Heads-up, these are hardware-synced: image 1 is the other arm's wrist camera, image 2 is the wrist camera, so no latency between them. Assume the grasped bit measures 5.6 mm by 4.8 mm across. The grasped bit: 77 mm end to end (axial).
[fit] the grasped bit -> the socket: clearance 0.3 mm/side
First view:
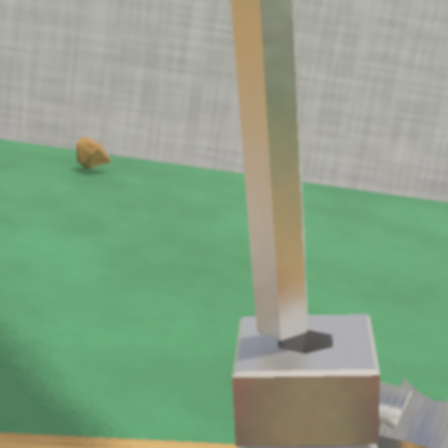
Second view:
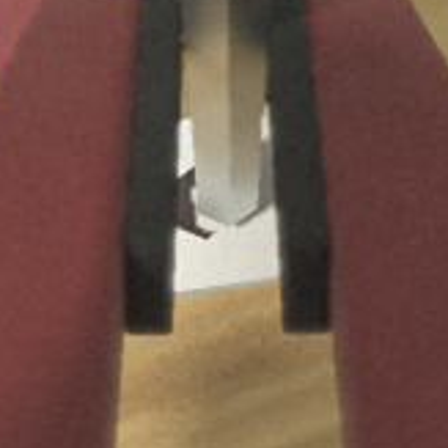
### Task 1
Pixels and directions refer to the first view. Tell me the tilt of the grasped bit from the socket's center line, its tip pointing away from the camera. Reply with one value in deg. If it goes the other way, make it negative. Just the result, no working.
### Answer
11
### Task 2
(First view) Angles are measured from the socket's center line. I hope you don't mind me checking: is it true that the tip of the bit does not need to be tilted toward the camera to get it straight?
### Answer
No
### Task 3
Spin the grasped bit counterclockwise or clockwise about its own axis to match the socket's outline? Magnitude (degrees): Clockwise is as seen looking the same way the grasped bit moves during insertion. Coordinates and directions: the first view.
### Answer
counterclockwise, 3 deg
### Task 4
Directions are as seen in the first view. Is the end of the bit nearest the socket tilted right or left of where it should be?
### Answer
right
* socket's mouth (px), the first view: (305, 341)
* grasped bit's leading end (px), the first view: (282, 326)
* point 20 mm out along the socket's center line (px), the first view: (302, 139)
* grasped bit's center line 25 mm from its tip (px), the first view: (267, 79)
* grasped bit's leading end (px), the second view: (226, 195)
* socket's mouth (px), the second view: (200, 202)
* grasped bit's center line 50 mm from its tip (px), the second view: (224, 16)
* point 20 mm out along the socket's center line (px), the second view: (198, 201)
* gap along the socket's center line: 1.7 mm
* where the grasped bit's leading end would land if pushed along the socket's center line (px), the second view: (226, 195)
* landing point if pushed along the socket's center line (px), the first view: (283, 342)
